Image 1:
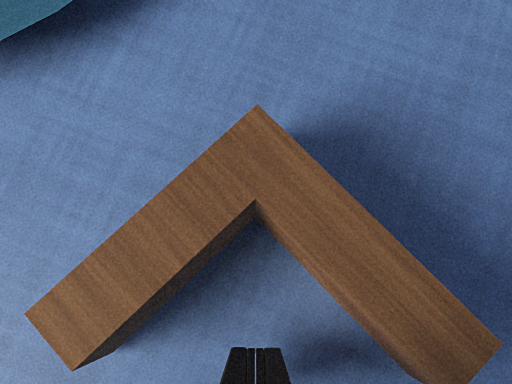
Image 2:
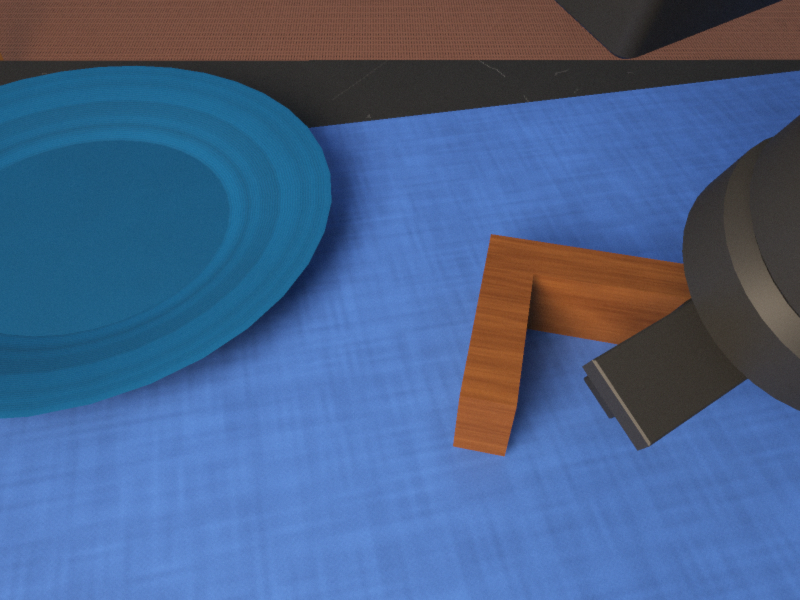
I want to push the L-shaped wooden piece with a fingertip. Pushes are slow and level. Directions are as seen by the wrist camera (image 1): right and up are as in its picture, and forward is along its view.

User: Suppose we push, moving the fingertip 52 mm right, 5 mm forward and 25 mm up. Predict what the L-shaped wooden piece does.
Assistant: It slides, and turns counterclockwise by about 25° (seen from above).

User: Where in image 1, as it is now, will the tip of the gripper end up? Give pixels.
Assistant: [424, 285]

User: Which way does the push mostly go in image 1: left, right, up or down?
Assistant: right

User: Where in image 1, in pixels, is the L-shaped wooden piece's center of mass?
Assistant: [262, 252]

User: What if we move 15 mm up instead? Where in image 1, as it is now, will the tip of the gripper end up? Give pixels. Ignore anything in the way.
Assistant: [255, 322]
